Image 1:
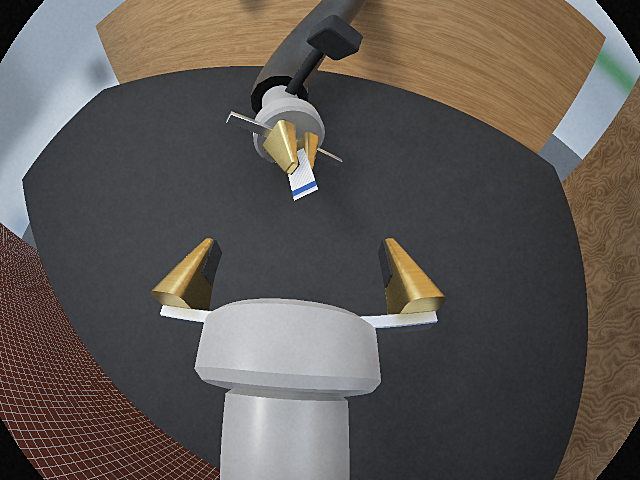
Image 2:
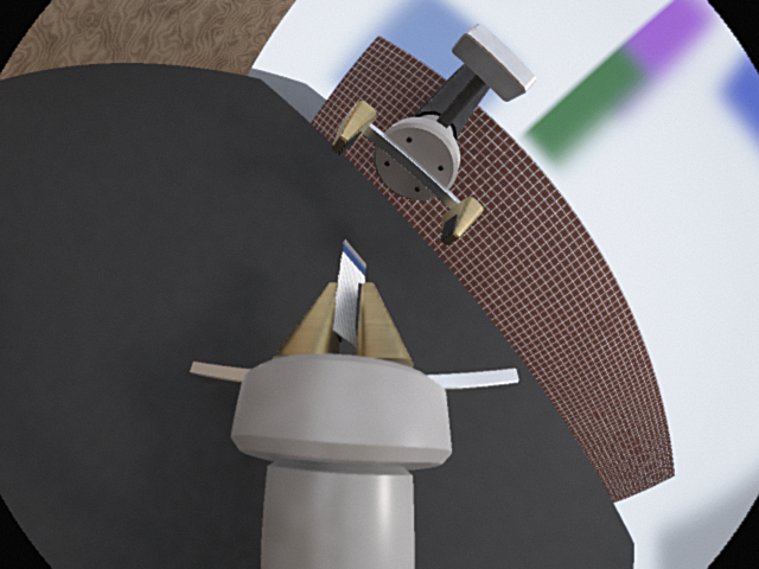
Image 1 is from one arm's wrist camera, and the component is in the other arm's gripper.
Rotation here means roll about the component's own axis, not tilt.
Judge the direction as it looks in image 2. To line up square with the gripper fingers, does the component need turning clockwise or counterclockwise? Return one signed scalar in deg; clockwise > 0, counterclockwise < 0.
30
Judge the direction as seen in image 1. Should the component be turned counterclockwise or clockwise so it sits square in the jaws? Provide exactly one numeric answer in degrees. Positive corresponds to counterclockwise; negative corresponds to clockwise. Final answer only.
30
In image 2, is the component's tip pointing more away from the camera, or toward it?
Away
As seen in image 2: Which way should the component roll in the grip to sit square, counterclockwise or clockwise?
Clockwise
